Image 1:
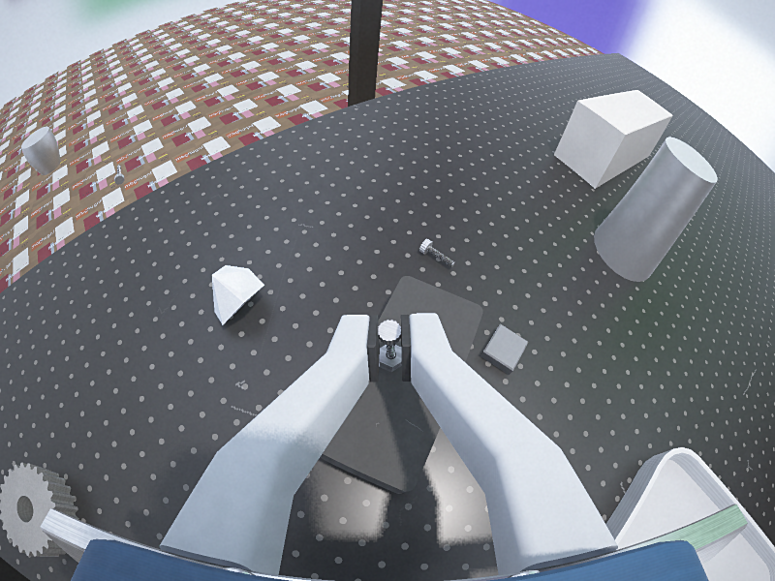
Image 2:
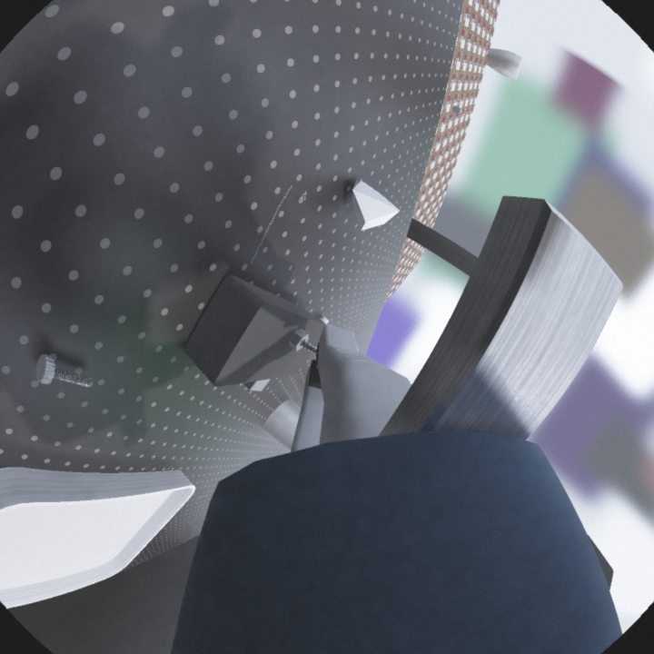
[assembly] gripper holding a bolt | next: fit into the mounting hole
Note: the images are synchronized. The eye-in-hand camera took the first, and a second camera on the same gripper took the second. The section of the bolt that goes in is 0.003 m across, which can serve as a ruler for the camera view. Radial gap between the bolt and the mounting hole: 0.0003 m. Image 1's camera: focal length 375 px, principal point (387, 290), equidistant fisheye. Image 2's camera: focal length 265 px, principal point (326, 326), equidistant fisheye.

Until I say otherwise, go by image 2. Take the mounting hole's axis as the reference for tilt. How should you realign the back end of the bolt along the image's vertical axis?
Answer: Tilt it down
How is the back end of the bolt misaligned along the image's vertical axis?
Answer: Tilted up
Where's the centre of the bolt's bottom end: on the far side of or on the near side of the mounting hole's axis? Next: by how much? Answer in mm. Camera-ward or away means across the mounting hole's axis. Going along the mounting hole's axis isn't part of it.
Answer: 0 mm
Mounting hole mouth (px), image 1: (391, 354)
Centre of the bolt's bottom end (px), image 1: (391, 354)
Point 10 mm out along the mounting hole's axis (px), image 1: (393, 342)
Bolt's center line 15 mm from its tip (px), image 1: (389, 334)
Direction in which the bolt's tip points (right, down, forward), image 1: [0.04, 0.56, 0.83]
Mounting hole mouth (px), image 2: (302, 342)
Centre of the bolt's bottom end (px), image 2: (302, 343)
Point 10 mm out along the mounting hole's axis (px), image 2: (319, 355)
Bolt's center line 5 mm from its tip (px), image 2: (311, 348)
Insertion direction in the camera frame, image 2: [-0.77, -0.57, 0.29]
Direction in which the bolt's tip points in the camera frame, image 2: [-0.82, -0.47, 0.33]
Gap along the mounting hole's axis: 0 mm
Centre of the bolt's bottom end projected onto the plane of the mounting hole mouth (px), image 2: (302, 342)
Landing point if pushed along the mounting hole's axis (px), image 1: (391, 355)
